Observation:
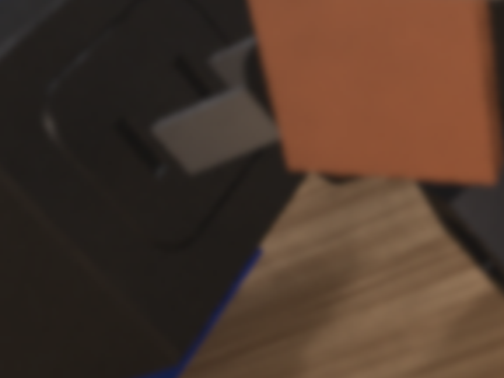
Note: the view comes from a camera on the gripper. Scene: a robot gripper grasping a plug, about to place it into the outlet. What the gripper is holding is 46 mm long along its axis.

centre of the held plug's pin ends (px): (201, 113)
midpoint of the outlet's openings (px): (171, 112)
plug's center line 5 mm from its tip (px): (233, 99)
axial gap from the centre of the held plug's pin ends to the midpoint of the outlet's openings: 8 mm
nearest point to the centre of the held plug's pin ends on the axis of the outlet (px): (218, 92)
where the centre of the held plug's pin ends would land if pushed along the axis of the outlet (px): (152, 134)

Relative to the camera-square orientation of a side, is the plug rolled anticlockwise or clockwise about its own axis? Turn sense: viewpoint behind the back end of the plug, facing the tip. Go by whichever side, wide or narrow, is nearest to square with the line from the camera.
anticlockwise

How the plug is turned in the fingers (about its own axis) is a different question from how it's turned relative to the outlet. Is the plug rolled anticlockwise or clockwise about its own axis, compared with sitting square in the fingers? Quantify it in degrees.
0°

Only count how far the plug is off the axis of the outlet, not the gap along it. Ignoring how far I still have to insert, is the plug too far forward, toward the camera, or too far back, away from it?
It's too far forward.

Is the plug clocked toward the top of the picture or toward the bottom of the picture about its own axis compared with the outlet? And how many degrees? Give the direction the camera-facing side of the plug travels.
1° down
